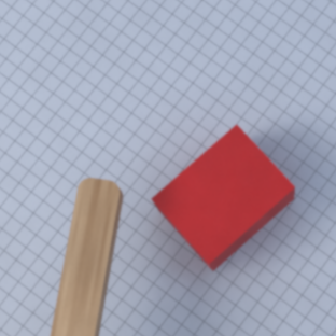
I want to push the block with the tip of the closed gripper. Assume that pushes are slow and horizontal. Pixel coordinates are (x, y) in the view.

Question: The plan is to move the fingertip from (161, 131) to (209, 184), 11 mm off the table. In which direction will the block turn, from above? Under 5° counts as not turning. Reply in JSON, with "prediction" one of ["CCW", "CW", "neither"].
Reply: {"prediction": "neither"}
